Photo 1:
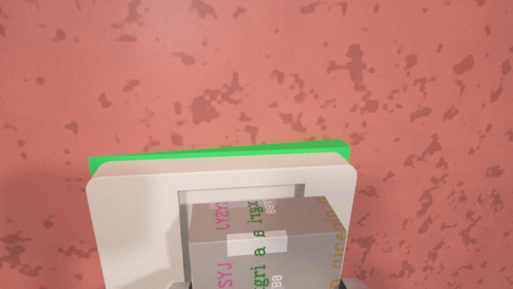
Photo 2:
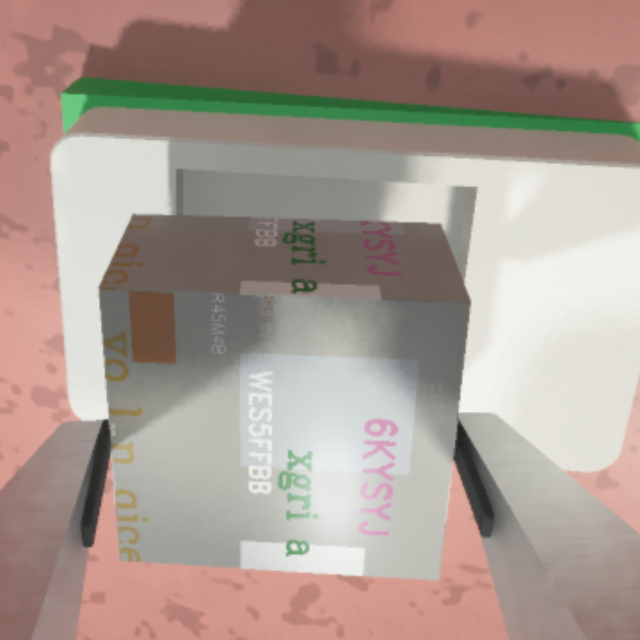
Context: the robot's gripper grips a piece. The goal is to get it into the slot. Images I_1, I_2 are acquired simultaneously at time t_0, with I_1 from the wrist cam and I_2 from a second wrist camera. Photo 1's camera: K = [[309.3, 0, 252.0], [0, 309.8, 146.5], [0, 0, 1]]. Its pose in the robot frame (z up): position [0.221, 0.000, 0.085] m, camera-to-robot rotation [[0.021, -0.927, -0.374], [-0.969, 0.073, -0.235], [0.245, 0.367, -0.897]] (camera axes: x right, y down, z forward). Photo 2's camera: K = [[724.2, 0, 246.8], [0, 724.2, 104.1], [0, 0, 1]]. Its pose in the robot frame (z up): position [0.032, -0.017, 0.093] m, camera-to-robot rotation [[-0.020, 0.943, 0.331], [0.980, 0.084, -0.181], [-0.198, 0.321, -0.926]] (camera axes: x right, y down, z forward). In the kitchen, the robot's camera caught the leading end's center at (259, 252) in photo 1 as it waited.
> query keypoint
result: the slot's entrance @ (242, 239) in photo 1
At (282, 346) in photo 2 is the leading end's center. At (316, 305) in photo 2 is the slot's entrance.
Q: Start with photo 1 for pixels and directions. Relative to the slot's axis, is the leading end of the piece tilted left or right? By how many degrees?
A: 2 degrees right
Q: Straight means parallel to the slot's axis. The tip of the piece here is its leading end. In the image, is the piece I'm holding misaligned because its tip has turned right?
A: Yes
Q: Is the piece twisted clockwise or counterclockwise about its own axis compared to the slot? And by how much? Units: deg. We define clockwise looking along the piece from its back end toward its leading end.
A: 1 degree counterclockwise
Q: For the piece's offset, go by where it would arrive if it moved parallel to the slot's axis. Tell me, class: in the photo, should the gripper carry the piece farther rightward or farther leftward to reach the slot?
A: It should carry it farther leftward.
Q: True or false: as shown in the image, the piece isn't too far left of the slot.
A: True
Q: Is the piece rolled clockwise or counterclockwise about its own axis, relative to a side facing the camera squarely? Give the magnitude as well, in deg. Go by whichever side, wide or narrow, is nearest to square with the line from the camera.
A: 9 degrees clockwise
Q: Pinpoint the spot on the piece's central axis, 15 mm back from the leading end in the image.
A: (264, 277)
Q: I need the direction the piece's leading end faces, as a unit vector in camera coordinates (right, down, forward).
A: [-0.11, -0.38, 0.92]
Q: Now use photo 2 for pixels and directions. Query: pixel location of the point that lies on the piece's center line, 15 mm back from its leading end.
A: (280, 400)
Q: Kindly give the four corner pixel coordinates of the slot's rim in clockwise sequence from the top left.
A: (175, 168), (477, 187), (444, 430), (179, 406)
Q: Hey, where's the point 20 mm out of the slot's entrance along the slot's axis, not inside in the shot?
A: (314, 370)
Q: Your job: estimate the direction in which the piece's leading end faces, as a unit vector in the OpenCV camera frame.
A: [0.07, -0.32, 0.95]
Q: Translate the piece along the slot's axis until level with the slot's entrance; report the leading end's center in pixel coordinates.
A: (285, 310)
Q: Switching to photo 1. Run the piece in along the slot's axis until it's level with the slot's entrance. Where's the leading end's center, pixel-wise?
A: (255, 235)
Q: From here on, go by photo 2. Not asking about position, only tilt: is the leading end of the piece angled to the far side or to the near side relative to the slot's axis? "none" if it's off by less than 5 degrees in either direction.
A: none
